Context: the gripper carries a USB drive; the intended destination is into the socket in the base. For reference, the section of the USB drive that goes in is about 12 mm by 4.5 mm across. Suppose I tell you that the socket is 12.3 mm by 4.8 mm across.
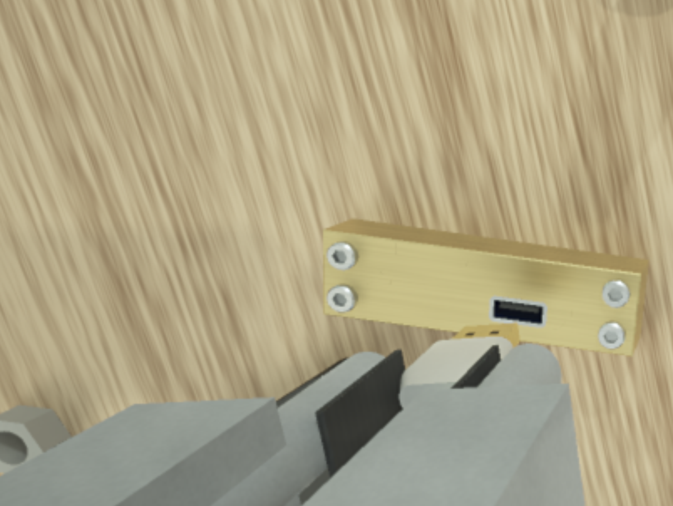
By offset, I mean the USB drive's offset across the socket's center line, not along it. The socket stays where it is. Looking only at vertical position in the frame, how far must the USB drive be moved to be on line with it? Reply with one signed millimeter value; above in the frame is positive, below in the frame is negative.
-1.4 mm
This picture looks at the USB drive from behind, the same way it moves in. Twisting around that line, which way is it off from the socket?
Counterclockwise.
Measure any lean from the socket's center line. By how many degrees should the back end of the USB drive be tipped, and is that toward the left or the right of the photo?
2°, toward the left.
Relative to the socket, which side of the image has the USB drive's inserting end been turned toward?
Left
